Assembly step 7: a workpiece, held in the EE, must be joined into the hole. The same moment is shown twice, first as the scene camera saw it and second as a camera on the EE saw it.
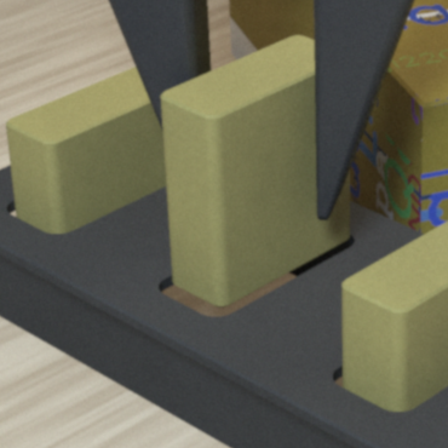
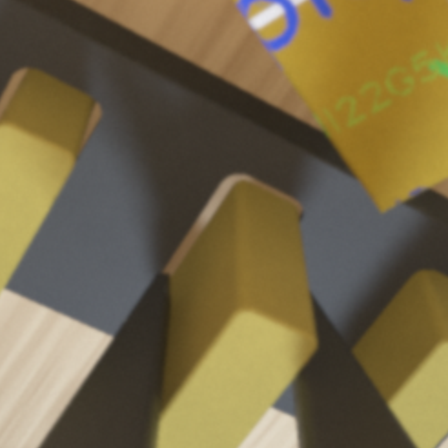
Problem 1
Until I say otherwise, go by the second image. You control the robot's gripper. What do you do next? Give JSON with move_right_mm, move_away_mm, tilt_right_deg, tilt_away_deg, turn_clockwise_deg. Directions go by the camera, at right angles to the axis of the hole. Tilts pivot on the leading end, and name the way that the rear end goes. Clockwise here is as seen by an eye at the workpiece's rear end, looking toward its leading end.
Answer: {"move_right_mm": -0.6, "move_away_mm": 0.9, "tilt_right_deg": 0, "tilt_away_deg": 0, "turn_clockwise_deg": 0}
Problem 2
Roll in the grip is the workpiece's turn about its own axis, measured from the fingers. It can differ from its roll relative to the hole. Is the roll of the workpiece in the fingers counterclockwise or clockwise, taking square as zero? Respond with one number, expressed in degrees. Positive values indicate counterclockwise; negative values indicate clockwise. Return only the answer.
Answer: -30
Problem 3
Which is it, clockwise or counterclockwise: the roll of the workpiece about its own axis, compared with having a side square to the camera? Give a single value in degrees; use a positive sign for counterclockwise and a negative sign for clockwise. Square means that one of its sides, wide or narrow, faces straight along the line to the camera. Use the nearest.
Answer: -30
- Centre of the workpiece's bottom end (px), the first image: [263, 259]
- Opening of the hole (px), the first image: [258, 262]
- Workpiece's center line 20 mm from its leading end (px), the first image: [259, 158]
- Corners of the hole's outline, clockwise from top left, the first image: [149, 286], [297, 209], [363, 239], [216, 321]
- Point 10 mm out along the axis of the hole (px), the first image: [257, 212]
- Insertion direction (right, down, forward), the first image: [-0.03, 0.85, 0.52]
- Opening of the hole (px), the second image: [221, 261]
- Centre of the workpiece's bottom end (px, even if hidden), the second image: [224, 257]
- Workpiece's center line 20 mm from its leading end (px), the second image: [224, 330]
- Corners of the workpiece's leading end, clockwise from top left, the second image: [239, 177], [299, 207], [210, 331], [153, 305]
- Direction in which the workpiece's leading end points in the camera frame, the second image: [0.00, -0.40, 0.92]
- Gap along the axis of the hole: 0.1 mm
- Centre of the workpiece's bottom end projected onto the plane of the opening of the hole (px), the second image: [224, 257]
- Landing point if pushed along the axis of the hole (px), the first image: [263, 260]
